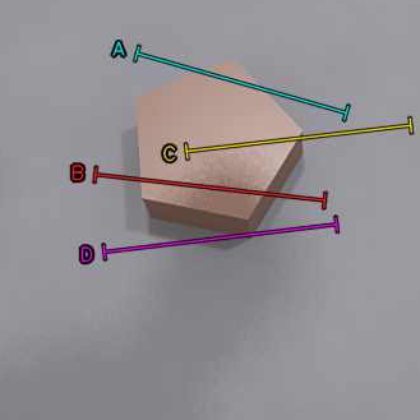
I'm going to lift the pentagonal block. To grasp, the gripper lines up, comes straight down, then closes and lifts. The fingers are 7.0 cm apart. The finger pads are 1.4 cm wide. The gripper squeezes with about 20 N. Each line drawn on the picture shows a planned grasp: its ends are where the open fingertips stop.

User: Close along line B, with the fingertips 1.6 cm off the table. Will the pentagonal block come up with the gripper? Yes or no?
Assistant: Yes
